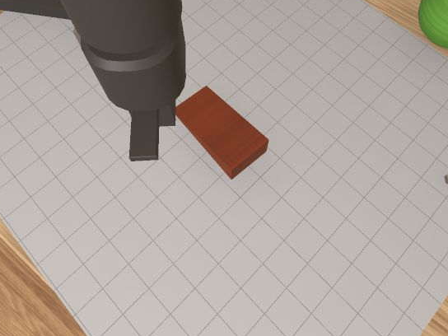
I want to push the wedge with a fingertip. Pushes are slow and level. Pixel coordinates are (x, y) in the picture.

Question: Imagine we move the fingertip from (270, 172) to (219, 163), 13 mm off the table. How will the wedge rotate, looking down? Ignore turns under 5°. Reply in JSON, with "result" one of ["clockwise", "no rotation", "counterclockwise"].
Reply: {"result": "clockwise"}
